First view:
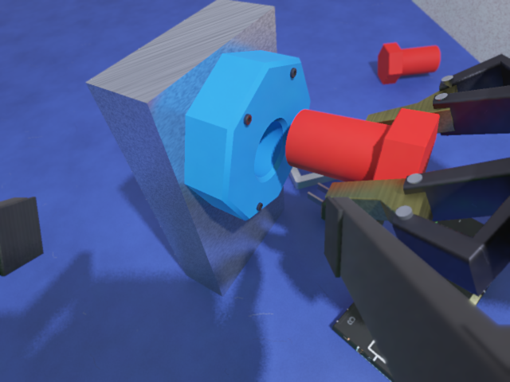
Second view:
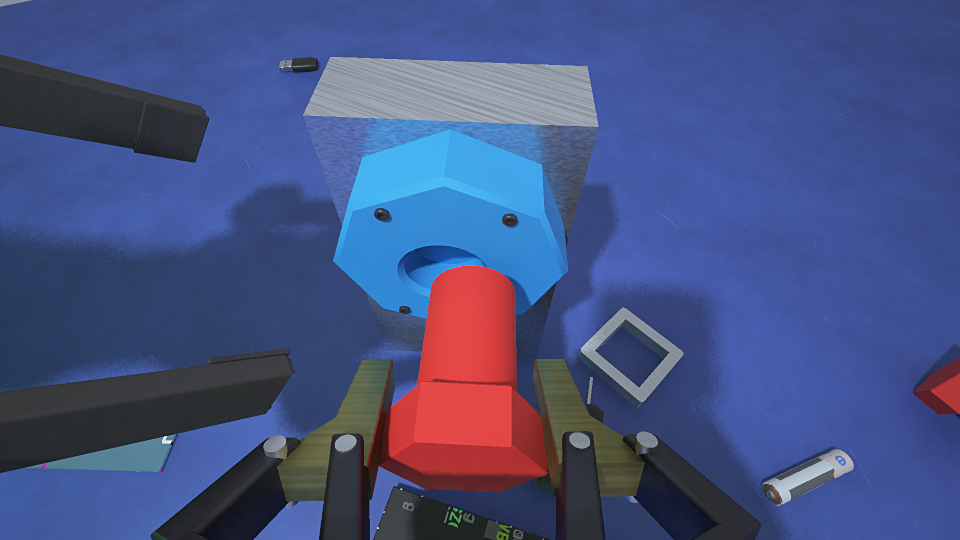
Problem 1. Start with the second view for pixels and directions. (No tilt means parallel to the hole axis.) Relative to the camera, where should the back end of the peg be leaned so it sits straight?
Away from the camera
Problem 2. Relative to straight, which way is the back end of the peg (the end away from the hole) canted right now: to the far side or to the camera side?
Camera side
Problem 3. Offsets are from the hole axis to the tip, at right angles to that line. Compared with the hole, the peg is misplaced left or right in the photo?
Right
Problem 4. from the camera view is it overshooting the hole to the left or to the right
to the right
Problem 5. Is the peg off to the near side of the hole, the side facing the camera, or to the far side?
near
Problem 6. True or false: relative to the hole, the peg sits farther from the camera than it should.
False
